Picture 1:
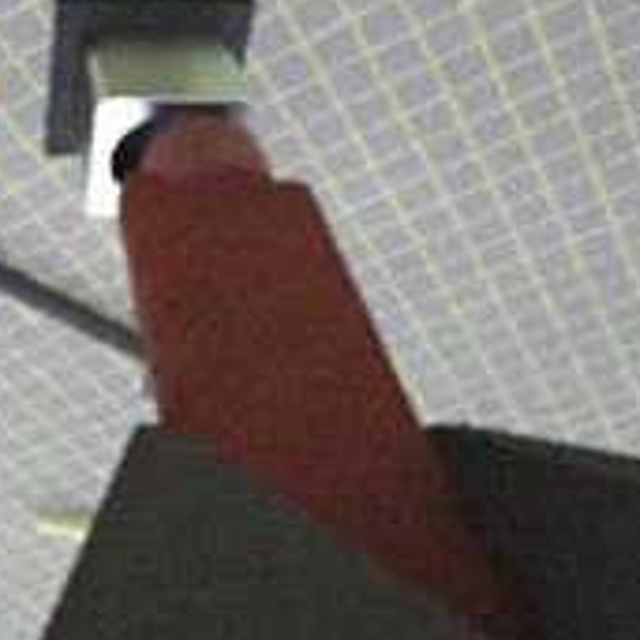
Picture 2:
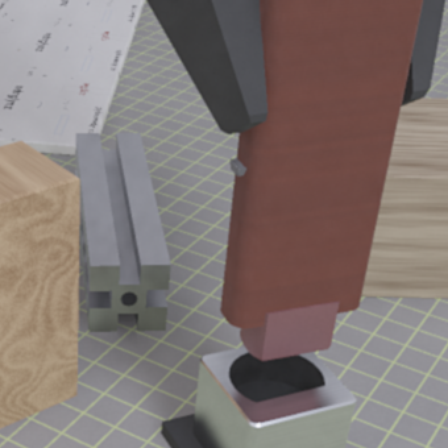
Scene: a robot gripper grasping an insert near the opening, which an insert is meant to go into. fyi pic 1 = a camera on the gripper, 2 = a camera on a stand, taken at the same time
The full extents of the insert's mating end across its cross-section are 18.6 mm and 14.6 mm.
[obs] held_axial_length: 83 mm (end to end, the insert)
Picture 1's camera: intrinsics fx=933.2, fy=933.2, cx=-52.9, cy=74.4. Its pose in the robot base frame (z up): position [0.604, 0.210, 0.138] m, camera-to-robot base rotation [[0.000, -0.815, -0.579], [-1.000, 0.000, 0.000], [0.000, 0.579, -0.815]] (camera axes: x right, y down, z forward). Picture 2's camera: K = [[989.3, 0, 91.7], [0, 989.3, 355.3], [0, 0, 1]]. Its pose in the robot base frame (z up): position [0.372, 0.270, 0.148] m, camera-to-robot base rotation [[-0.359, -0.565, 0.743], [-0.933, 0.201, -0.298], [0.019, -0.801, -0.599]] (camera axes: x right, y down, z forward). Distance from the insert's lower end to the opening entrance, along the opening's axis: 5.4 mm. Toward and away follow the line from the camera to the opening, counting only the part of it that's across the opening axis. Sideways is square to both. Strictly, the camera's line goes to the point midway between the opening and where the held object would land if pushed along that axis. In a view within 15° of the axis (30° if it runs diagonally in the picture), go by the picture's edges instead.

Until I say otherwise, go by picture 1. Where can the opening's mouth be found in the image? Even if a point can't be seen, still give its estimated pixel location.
x=167, y=160
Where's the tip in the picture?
x=200, y=162
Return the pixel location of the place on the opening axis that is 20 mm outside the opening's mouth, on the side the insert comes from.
x=194, y=251
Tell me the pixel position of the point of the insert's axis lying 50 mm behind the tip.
x=300, y=460
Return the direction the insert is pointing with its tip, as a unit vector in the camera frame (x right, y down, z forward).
[0.01, -0.58, 0.82]
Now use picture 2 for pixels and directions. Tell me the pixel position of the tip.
x=284, y=341
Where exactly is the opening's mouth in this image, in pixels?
x=276, y=377
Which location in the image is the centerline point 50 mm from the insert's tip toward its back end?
x=321, y=110
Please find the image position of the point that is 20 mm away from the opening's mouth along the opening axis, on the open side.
x=290, y=295
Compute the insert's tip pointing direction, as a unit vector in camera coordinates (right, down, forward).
[-0.01, 0.80, 0.60]
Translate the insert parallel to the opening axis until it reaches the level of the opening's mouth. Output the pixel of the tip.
x=281, y=362
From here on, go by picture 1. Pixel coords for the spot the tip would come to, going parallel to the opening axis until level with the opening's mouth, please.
x=193, y=139
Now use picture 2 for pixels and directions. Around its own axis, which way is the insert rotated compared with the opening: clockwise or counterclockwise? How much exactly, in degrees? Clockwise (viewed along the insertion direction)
clockwise, 5°
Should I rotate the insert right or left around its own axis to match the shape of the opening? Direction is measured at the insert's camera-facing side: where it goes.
right
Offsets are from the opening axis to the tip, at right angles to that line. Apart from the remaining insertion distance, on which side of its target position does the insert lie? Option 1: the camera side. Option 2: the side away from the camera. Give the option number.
2
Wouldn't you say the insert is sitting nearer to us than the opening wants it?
No
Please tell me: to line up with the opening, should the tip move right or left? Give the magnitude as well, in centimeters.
left, 0.04 cm
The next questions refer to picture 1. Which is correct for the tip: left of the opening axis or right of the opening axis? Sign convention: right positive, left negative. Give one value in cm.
0.48
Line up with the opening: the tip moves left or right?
left
